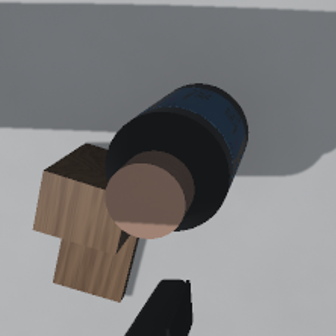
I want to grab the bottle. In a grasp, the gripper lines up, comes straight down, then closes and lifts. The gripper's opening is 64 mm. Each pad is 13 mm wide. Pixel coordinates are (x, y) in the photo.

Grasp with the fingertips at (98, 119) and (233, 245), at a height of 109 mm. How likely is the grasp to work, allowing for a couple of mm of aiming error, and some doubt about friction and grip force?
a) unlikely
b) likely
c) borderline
b
